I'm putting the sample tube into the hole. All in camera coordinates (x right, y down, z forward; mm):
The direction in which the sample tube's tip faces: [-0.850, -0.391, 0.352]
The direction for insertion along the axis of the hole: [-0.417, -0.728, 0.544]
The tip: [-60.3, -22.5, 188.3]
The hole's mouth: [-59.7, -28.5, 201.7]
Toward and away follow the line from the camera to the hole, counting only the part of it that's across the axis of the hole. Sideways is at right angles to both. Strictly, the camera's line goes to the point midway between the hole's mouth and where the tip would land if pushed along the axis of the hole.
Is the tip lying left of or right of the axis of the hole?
left
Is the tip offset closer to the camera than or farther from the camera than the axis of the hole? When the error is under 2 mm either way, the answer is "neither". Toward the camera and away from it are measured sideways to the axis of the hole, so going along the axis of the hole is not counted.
closer
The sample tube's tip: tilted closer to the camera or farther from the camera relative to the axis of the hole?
farther
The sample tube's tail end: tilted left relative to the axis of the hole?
no
